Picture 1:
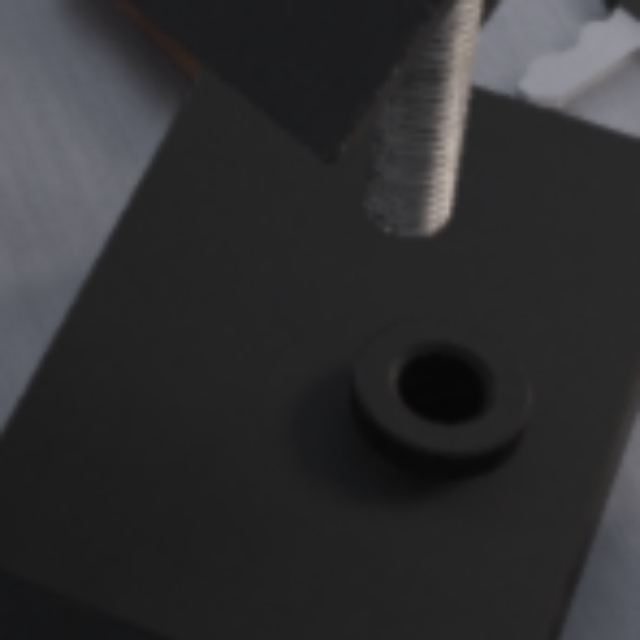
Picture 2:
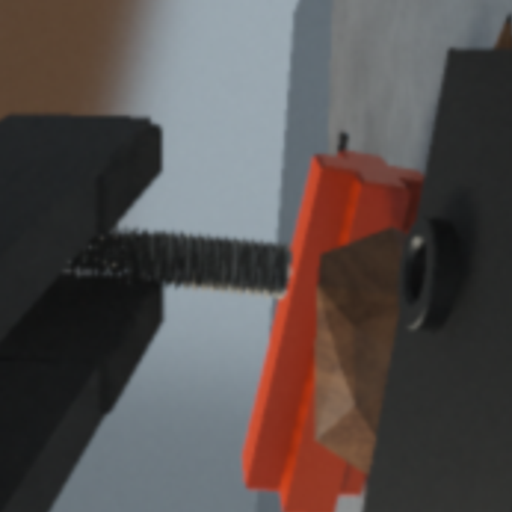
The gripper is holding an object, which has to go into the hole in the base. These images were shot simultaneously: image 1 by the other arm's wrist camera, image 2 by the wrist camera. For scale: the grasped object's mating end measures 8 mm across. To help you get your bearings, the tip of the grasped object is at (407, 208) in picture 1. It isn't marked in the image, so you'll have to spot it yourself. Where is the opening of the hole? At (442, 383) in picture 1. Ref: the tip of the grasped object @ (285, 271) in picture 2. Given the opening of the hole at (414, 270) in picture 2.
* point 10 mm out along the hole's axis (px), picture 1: (456, 320)
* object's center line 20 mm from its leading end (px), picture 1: (429, 58)
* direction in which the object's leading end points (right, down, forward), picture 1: [0.05, 0.76, 0.64]
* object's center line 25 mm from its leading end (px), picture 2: (108, 252)
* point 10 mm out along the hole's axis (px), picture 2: (355, 262)
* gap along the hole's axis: 21.9 mm
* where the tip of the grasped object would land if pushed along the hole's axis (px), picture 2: (426, 289)
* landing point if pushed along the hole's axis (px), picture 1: (380, 350)
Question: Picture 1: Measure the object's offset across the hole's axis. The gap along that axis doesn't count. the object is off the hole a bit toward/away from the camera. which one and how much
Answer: away, 2.2 mm
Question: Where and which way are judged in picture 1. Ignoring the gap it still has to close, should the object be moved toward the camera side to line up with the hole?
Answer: Yes
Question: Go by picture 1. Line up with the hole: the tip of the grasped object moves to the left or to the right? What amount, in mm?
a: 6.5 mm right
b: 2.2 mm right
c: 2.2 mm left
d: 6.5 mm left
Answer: a
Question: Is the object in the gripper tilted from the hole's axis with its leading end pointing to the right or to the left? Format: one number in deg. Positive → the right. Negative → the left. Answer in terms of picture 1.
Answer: 2
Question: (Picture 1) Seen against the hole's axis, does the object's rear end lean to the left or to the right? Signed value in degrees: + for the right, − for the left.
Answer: -2
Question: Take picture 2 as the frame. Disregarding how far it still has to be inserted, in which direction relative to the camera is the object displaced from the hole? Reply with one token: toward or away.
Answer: toward
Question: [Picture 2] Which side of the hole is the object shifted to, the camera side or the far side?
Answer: The camera side, 6.4 mm.
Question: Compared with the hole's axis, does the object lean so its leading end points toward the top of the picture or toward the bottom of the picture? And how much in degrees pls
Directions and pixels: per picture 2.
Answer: up, 1 deg
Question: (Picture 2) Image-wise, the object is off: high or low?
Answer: Low
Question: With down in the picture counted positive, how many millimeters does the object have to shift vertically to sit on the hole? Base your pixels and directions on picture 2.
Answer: -2.5 mm
